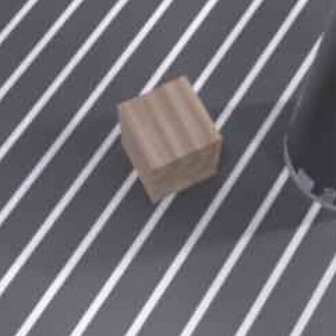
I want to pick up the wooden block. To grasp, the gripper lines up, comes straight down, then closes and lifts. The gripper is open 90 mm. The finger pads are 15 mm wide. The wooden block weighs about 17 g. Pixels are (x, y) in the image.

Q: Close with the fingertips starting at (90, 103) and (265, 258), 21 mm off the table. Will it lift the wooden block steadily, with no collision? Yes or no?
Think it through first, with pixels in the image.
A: Way in: clear.
The fingers overlap it by 13 mm from their tips.
Width at the pads: 29 mm
Once gripped, the pads press on it head-on.
Weight: about 17 g
Center of mass: (168, 141), 11 mm horizontally from the middle of where it's gripped
The pads can hold that.
Answer: Yes
